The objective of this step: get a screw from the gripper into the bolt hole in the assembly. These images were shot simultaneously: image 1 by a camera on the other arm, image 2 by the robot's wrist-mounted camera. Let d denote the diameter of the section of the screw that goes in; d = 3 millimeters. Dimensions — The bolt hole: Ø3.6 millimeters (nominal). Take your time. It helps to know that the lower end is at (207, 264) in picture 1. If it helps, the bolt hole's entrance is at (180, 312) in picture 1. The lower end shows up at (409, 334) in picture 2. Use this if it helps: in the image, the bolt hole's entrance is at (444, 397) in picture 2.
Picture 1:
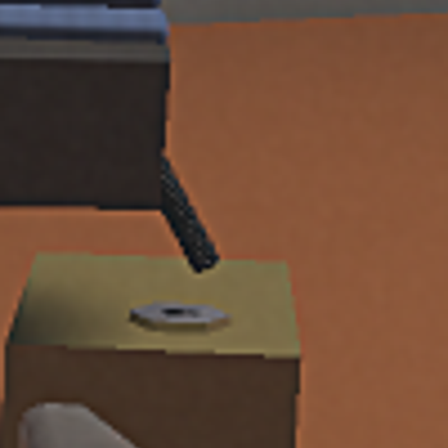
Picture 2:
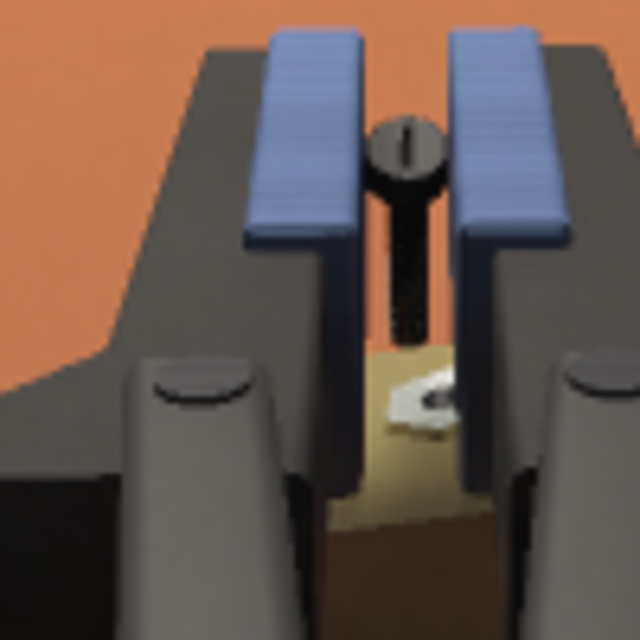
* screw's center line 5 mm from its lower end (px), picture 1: (183, 220)
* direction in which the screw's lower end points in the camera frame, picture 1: [0.49, 0.79, 0.37]
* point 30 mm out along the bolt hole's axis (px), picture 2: (365, 5)
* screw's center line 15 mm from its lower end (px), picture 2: (407, 208)
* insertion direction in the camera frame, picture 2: [0.16, 0.90, 0.41]
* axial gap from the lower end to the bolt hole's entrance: 4.3 mm
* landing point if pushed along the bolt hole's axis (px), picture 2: (420, 386)
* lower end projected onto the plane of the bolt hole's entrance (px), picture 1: (204, 309)

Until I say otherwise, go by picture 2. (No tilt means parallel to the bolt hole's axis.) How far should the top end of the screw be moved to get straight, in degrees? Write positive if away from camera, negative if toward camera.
+31°

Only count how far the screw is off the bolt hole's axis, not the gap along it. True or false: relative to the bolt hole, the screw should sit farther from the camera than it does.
False

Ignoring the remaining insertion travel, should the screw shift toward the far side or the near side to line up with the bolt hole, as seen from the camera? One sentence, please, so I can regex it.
It should shift toward the near side.

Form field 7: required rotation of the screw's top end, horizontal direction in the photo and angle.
Left, 6°

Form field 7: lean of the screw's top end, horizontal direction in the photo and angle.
Right, 6°
